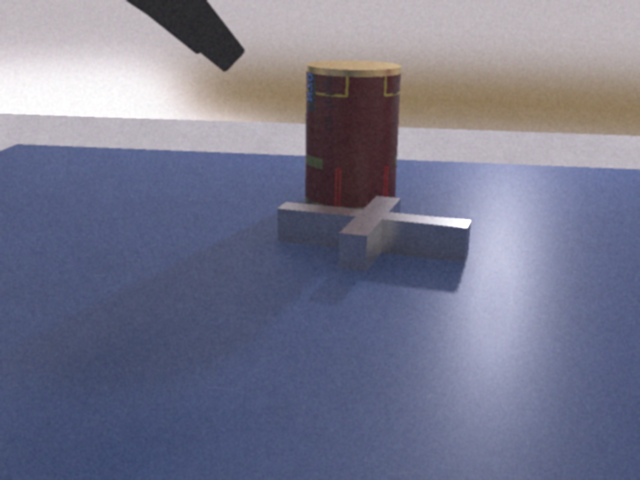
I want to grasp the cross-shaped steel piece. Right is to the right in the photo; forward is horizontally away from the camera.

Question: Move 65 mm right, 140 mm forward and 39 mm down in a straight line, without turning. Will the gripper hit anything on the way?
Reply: No.
